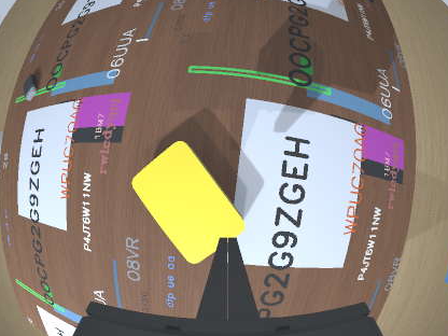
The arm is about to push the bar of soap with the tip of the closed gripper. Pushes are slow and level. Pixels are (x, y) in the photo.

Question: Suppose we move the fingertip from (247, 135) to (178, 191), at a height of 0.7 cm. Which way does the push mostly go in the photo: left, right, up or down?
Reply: left

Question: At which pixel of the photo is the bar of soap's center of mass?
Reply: (188, 202)

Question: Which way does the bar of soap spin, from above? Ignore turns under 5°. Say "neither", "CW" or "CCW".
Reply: CCW
